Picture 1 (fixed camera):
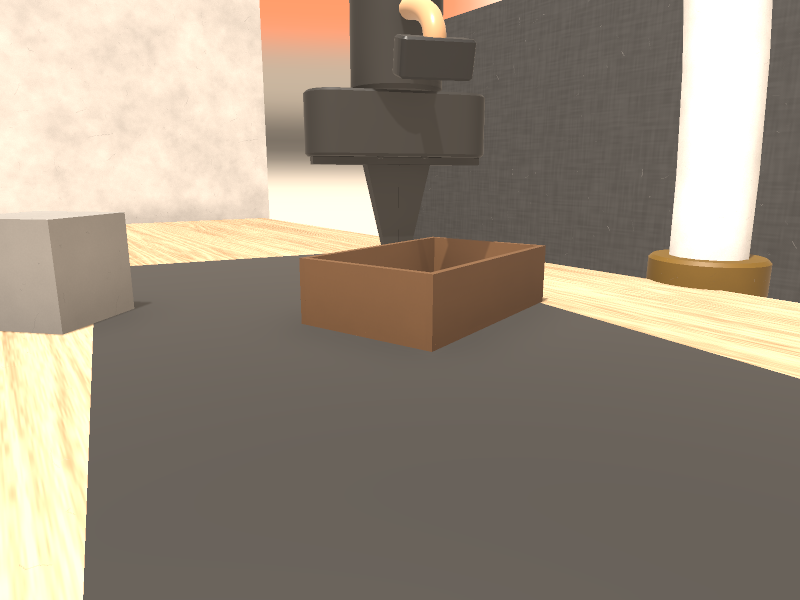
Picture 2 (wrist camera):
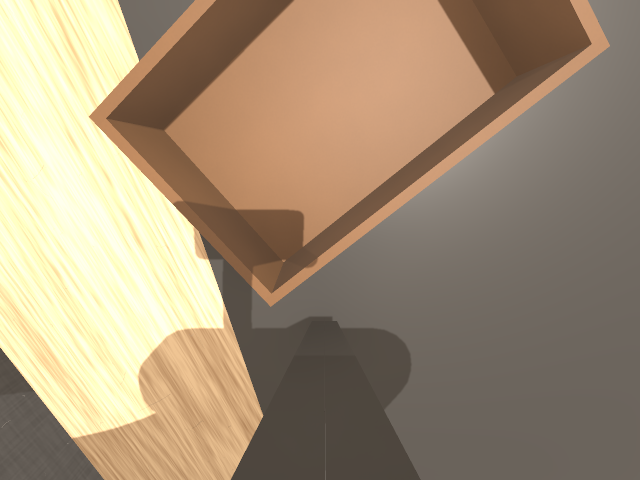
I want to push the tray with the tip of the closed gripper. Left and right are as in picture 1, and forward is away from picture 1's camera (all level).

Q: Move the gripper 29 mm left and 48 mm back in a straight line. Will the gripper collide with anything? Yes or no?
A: No
